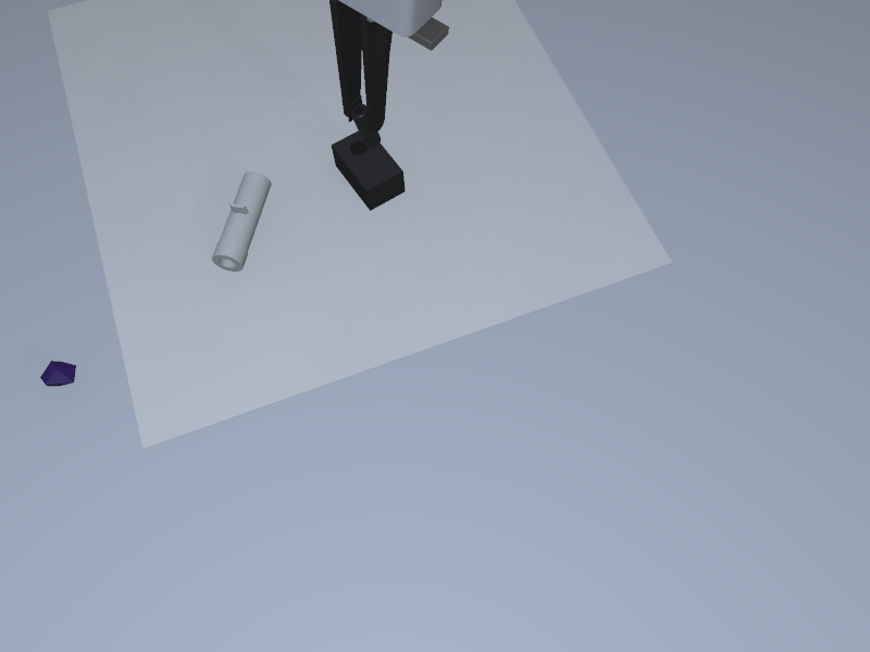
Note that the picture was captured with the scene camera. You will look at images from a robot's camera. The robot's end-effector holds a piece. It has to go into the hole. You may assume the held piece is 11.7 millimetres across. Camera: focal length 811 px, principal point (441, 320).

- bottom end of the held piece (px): (372, 140)
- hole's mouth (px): (358, 147)
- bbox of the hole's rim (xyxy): [350, 140, 367, 155]
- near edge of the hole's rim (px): (360, 154)
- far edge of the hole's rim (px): (357, 140)
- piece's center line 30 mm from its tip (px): (358, 110)
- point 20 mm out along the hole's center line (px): (355, 128)
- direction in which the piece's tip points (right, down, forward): [0.23, 0.46, 0.86]
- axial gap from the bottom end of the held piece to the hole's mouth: 3.0 mm
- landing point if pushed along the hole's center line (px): (373, 143)
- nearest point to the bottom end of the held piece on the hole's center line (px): (358, 145)
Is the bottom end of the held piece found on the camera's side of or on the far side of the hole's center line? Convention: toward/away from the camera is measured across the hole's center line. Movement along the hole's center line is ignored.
far side
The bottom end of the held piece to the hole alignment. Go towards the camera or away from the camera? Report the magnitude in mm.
towards, 1.9 mm
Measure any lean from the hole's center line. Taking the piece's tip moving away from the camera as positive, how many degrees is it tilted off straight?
-3°
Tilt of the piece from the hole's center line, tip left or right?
right
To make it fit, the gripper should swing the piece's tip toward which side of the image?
Left
